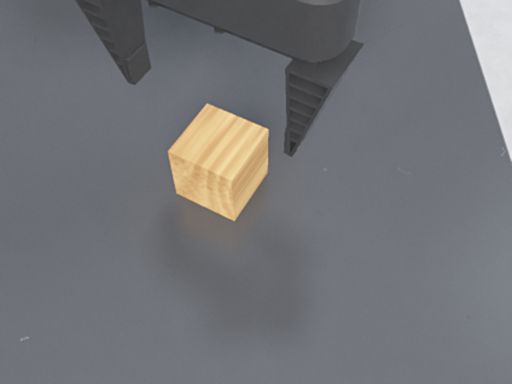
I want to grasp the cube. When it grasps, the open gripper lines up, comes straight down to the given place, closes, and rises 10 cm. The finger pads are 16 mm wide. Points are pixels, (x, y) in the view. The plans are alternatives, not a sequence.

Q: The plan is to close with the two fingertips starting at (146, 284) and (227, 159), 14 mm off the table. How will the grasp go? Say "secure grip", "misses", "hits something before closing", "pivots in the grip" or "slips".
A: hits something before closing

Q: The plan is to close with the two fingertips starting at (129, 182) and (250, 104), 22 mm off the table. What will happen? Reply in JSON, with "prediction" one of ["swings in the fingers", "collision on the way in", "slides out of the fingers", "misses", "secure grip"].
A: {"prediction": "slides out of the fingers"}

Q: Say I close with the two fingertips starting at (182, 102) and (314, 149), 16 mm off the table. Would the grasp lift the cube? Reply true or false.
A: false

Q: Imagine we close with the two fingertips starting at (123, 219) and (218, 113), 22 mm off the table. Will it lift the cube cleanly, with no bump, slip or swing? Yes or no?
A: No

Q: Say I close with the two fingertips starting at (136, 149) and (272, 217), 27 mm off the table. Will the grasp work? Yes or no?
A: Yes

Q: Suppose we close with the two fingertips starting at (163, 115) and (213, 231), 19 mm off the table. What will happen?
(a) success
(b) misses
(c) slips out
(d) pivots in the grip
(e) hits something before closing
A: c

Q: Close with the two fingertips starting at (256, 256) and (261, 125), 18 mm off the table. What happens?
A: It slips out of the fingers as they lift.

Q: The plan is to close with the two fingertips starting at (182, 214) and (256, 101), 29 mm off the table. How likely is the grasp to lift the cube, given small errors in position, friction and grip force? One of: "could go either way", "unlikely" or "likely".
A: likely
